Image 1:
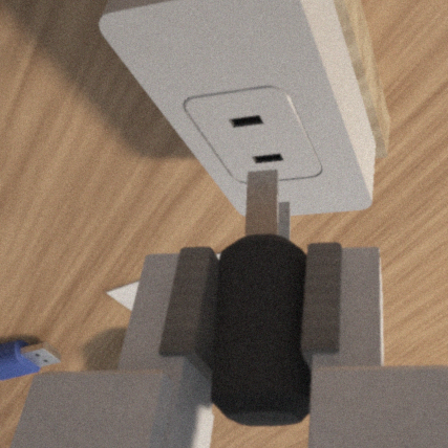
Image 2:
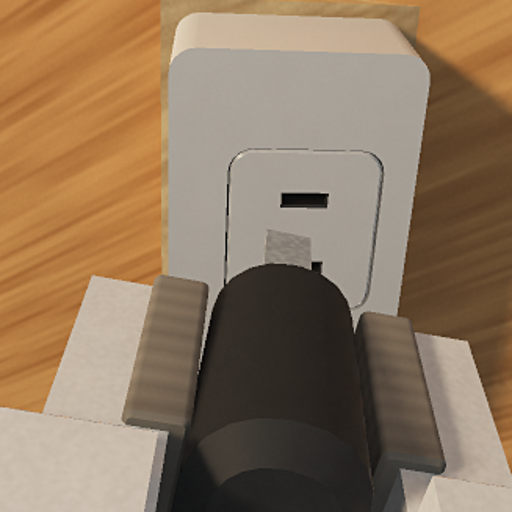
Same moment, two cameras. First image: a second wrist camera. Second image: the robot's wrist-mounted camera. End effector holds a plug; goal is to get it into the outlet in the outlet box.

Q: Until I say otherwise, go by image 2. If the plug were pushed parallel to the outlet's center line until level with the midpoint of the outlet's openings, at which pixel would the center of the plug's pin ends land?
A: [272, 229]
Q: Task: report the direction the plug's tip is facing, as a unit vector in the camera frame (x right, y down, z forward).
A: [0.03, -0.32, 0.95]
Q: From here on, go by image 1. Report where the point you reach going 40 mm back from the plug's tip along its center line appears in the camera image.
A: [266, 368]
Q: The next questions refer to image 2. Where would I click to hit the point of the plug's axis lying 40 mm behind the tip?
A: [268, 476]
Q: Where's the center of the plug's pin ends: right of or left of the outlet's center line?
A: left
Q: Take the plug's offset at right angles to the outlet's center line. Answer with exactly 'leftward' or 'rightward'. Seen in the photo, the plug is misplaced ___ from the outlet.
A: leftward
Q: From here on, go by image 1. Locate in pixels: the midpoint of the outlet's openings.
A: [257, 140]
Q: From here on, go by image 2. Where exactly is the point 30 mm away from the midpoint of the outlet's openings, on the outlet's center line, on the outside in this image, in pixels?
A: [324, 357]
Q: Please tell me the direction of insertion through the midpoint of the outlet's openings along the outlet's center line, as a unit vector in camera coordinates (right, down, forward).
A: [-0.07, -0.40, 0.91]
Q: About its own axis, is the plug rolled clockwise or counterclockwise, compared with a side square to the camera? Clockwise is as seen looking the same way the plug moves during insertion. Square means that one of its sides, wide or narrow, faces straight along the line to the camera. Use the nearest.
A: clockwise
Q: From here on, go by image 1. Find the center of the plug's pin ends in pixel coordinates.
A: [270, 188]
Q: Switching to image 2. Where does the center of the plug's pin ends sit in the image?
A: [278, 275]
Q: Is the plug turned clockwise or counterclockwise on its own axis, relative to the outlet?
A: clockwise
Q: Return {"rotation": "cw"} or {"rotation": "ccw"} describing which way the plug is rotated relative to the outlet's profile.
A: {"rotation": "cw"}
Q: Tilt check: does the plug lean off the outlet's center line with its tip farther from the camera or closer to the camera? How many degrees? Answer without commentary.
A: farther, 6 deg
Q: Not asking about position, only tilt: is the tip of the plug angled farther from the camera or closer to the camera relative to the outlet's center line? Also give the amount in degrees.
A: farther, 6 deg
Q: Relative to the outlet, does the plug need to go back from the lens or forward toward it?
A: Back from the lens, 2.0 mm.
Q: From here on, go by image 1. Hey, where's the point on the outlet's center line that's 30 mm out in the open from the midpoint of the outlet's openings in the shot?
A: [234, 253]
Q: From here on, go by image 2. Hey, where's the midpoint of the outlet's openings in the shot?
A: [301, 235]
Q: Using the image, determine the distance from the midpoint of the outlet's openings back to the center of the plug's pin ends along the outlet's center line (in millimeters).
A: 13.2 mm
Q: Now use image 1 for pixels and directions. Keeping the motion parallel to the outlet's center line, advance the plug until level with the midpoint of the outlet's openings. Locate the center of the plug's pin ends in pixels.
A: [278, 141]
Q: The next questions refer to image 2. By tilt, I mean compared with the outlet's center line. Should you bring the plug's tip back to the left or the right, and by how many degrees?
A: The left, 5°
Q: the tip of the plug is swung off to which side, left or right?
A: right
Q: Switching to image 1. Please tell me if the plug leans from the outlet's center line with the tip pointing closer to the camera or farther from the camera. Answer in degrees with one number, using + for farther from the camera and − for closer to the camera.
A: -1
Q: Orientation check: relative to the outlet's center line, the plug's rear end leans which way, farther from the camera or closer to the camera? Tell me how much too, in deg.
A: farther, 1 deg
